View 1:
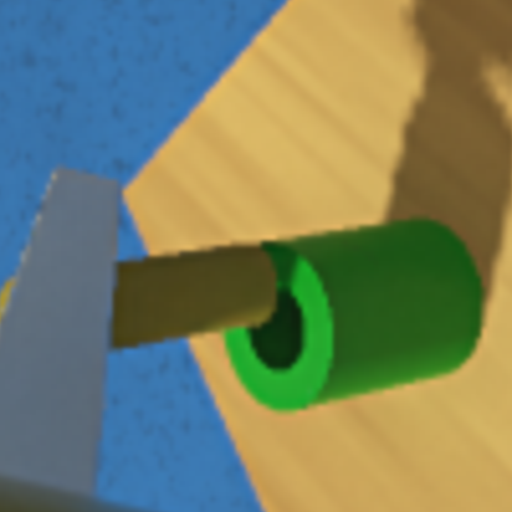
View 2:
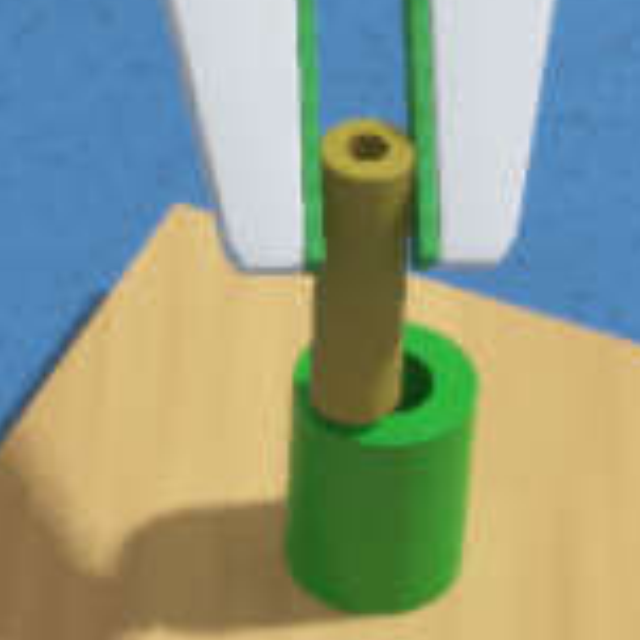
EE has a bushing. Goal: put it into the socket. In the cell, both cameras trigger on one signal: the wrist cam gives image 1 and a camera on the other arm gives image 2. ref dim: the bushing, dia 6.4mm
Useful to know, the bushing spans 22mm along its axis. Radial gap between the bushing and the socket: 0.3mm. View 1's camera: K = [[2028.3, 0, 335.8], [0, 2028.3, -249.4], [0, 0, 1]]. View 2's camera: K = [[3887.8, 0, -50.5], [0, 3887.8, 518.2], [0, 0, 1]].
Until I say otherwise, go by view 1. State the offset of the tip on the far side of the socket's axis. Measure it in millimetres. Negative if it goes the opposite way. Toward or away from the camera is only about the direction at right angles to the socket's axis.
0.5
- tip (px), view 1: x=250, y=283
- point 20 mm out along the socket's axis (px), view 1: x=71, y=365
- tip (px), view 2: x=354, y=392
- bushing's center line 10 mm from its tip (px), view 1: x=152, y=299
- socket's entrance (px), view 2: x=385, y=380
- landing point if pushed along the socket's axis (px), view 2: x=353, y=406
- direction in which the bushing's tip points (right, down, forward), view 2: [0.03, 0.71, 0.70]
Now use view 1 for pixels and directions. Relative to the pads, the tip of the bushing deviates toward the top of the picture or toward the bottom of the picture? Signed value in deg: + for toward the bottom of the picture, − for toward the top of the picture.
0
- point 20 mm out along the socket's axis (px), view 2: x=400, y=164
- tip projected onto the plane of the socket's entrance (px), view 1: x=263, y=281
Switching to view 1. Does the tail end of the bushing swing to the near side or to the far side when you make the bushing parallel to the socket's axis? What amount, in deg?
0°
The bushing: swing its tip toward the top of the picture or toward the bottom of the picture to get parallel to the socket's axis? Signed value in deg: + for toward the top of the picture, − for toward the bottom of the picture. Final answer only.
0
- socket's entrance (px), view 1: x=275, y=326
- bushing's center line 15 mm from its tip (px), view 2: x=362, y=230
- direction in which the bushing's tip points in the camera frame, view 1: [0.72, 0.06, 0.69]
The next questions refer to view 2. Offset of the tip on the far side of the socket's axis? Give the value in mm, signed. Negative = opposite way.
-2.9
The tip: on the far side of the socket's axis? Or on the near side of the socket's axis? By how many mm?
near side, 2.9 mm
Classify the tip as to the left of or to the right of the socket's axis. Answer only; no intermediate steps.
left
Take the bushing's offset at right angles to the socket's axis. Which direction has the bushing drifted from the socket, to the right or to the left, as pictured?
It has drifted to the left.
